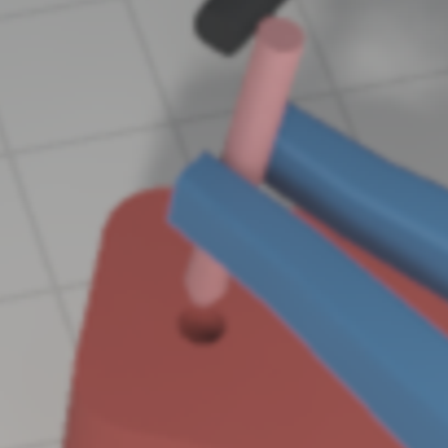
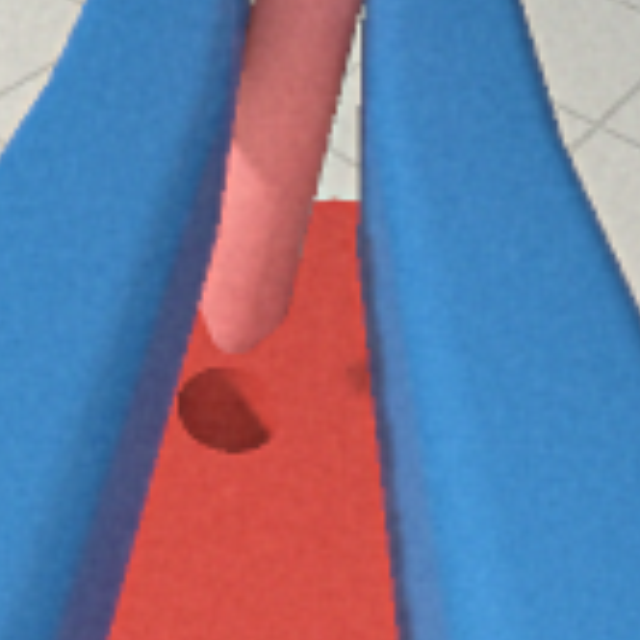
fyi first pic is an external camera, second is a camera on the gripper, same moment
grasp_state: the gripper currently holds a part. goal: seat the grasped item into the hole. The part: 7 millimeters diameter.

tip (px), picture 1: (201, 297)
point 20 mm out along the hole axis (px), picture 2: (245, 211)
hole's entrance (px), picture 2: (228, 408)
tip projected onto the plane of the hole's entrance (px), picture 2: (228, 399)
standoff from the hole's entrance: 6.8 mm
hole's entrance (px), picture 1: (201, 324)
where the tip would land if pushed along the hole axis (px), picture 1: (197, 322)
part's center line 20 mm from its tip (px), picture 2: (276, 137)

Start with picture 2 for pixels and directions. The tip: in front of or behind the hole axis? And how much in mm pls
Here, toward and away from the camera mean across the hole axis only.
0.9 mm behind

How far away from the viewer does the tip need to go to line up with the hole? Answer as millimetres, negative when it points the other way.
-0.9
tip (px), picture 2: (234, 335)

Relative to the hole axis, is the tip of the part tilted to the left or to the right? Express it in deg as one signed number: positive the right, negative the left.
-5

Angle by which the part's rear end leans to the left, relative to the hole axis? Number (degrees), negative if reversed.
-5

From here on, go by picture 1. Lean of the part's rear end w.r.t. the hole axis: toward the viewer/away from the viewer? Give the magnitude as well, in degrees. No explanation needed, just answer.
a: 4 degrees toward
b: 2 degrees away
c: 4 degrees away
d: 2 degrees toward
c

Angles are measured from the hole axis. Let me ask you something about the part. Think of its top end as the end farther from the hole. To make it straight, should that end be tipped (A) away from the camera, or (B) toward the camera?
B
